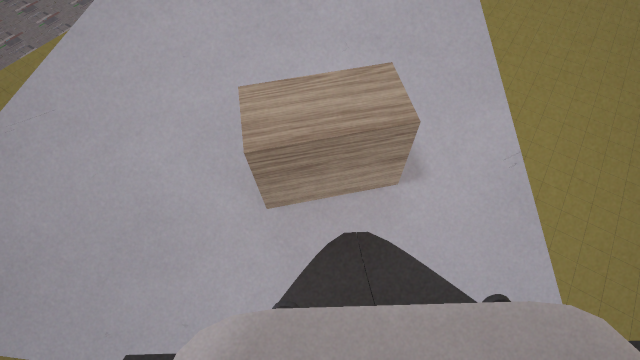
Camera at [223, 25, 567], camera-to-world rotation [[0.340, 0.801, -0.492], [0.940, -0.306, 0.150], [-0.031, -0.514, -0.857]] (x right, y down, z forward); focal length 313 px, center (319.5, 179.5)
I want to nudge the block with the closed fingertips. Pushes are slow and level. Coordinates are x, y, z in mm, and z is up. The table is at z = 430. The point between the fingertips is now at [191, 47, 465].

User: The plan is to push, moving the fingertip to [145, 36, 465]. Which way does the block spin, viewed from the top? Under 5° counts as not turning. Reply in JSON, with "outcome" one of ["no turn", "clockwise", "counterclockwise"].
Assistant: {"outcome": "clockwise"}
